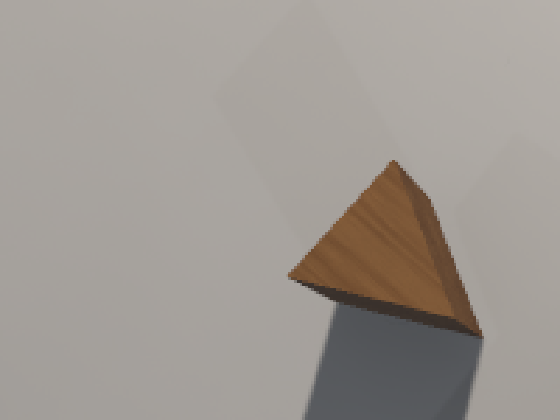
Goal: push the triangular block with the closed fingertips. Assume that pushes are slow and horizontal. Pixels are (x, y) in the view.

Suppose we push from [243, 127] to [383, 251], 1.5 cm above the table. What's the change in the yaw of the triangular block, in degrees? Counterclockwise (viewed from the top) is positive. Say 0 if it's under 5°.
0
